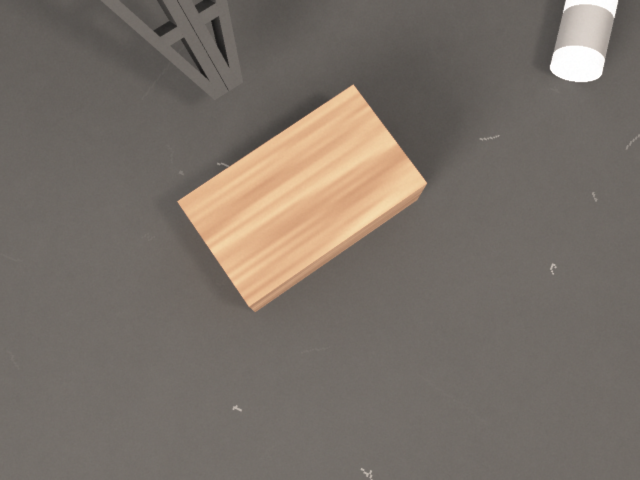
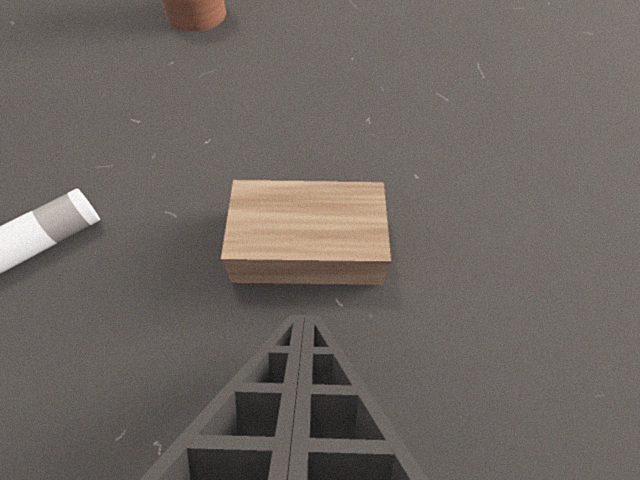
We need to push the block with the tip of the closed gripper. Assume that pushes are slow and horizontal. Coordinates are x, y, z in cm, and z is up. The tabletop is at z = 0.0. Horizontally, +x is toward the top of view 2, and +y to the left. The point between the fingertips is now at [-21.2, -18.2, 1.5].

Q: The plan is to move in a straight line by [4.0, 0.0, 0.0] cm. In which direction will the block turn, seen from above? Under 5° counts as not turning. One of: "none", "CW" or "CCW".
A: none

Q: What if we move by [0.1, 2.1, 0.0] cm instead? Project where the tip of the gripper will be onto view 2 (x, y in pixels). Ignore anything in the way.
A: [245, 324]

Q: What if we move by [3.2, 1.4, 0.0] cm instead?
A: [271, 248]

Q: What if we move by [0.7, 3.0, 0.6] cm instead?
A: [218, 301]

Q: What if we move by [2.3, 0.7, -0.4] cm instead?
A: [287, 274]
